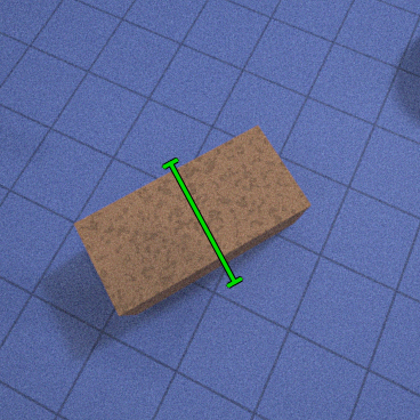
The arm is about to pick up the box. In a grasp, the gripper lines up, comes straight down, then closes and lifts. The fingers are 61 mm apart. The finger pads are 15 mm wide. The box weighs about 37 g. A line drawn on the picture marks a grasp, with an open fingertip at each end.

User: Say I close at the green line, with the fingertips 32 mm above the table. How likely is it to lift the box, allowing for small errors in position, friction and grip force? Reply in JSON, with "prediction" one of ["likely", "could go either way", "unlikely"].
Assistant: {"prediction": "likely"}
